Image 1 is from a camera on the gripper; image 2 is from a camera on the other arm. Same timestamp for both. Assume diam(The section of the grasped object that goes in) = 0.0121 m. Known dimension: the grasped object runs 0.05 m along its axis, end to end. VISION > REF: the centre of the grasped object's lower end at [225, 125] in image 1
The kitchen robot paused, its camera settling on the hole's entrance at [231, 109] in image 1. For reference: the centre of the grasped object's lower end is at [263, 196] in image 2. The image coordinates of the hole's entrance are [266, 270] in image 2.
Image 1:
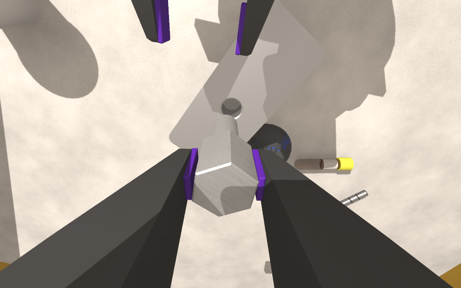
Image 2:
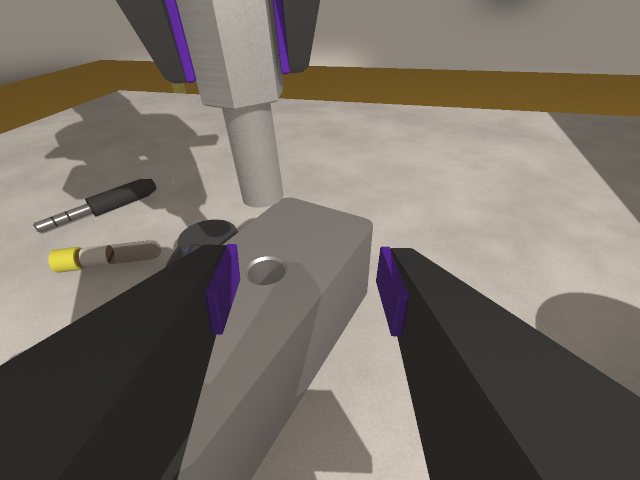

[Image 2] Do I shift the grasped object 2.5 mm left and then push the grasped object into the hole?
Yes. It's already straight, so go ahead.
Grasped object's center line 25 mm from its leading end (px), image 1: [225, 149]
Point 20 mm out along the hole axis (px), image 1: [230, 119]
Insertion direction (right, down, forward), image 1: [0.02, -0.46, 0.89]
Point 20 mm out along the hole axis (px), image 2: [258, 222]
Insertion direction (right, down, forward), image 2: [0.02, 0.79, 0.61]
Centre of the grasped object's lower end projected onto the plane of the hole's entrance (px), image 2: [273, 268]
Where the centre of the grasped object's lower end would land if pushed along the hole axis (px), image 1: [227, 109]
